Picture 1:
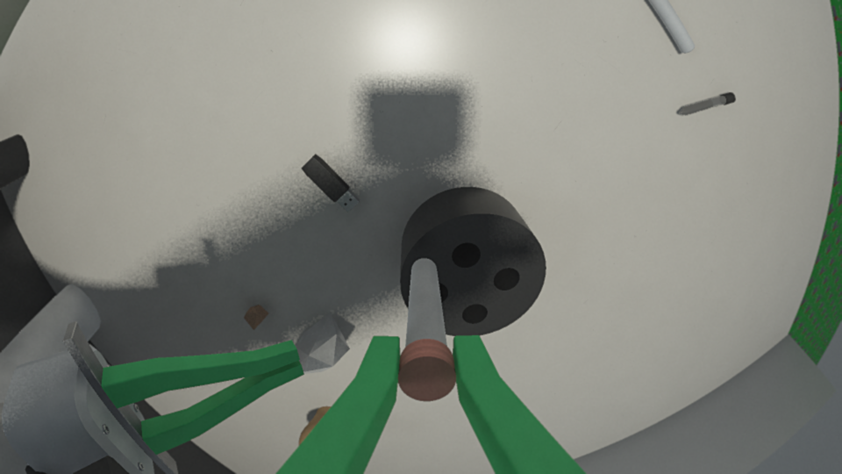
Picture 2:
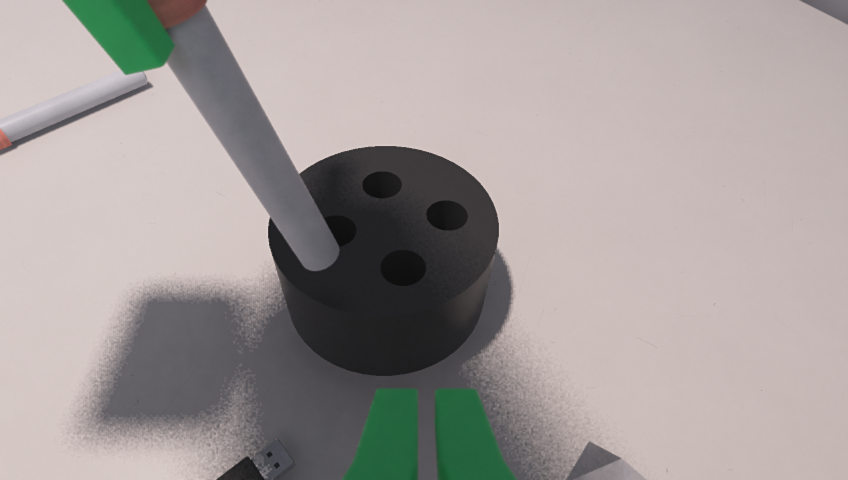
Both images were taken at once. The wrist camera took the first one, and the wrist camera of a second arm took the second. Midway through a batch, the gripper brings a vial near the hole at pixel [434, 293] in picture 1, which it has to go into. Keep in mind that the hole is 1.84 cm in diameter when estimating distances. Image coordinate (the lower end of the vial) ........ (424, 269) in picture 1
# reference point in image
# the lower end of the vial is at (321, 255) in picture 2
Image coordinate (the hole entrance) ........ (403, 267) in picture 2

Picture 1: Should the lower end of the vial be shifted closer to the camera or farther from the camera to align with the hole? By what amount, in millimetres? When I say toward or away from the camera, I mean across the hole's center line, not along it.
Farther, 30 mm
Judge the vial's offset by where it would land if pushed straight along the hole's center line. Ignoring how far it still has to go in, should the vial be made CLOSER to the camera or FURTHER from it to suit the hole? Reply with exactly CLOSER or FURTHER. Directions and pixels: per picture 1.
FURTHER
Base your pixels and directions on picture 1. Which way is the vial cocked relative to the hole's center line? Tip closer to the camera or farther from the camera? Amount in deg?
Farther, 14.1°
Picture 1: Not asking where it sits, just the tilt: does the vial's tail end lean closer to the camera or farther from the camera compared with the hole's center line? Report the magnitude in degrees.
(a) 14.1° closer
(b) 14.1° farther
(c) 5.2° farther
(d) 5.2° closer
a
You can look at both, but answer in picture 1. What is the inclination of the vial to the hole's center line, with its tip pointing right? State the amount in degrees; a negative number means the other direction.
0.5
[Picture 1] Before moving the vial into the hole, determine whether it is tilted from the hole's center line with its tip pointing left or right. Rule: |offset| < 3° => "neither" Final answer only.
neither
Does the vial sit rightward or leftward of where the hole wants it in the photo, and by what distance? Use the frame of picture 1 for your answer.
Leftward, 5 mm
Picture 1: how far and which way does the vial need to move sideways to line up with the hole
5 mm right
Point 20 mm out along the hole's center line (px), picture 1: (436, 312)
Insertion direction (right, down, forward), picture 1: [-0.03, -0.46, 0.89]
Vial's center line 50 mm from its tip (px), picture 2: (258, 153)
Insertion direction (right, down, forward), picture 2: [-0.03, 0.66, 0.75]
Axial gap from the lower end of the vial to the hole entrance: 17 mm
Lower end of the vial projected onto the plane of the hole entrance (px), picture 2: (326, 283)
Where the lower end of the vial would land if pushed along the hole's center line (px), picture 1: (423, 255)
